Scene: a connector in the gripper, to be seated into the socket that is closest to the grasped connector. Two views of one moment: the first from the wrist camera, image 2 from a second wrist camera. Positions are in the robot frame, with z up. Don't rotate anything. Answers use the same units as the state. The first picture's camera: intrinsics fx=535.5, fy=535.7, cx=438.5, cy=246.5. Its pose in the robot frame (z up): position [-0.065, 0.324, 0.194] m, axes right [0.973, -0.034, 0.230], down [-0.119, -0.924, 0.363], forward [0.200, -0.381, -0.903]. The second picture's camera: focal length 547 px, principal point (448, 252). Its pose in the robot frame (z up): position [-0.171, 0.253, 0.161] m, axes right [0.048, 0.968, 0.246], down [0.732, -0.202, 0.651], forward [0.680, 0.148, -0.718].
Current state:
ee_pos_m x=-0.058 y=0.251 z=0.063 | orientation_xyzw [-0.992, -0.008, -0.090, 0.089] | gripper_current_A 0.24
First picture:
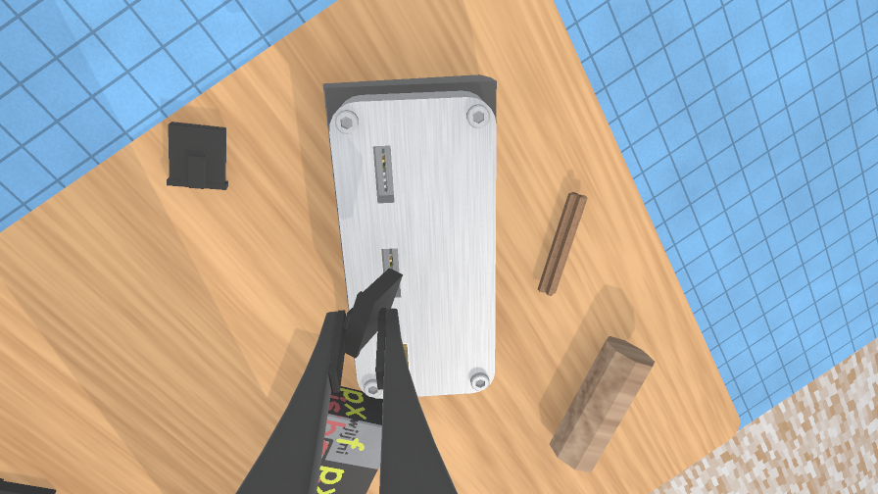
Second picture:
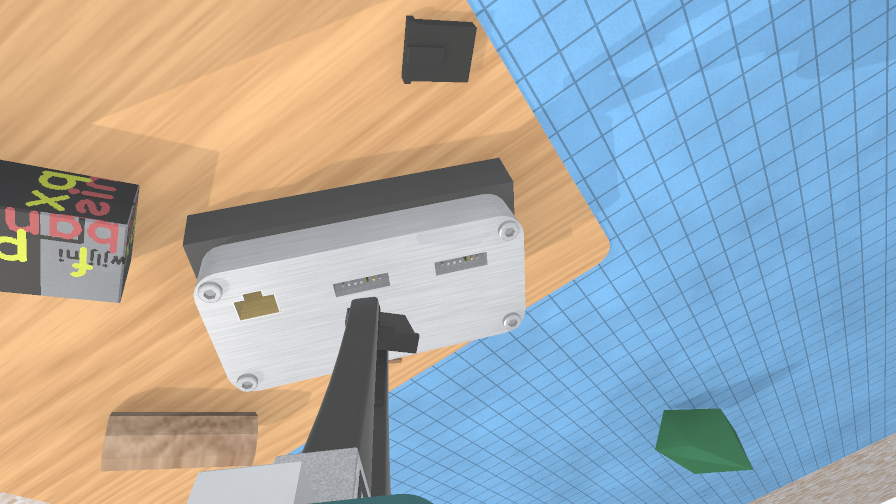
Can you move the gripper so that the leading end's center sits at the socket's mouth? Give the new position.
x=-0.054 y=0.249 z=0.045
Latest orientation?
[-0.992, -0.008, -0.090, 0.089]
